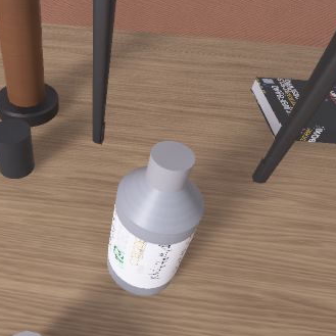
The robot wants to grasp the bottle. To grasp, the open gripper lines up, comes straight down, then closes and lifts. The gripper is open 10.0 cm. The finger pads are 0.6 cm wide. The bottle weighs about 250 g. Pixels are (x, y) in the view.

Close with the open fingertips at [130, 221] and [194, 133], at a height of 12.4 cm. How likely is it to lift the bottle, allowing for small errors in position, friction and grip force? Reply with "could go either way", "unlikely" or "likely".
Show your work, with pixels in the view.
Way in: clear.
The fingers overlap it by 1.7 cm from their tips.
Width at the pads: 2.7 cm
Once gripped, the pads press on it head-on.
Weight: about 250 g
Center of mass: [150, 227], 0.1 cm horizontally from the middle of where it's gripped
The pads can hold that.
Answer: likely
